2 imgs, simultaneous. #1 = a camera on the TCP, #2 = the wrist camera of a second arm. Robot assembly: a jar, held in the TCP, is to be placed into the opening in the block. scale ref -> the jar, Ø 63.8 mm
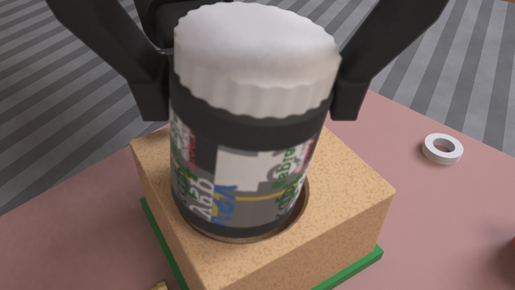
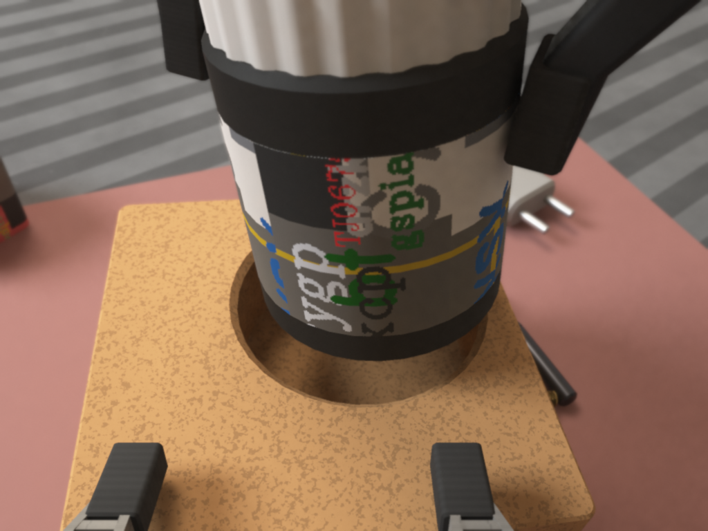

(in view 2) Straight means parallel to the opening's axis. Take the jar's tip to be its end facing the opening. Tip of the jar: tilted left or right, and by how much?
Right by 7.9°

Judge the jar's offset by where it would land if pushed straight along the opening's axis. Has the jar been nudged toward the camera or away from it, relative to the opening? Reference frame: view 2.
Away from it

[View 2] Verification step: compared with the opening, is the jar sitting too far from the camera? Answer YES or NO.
YES

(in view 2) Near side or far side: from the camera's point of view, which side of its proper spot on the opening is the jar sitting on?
Far side

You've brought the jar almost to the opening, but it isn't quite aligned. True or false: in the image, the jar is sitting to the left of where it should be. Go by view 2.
False

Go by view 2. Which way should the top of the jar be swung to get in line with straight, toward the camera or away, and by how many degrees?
Toward the camera, 3.1°

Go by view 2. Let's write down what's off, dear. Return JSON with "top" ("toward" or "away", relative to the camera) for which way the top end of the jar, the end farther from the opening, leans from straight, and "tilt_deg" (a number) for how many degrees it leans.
{"top": "away", "tilt_deg": 3.1}

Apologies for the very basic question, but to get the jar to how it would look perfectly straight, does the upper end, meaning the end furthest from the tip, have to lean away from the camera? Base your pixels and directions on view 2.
No
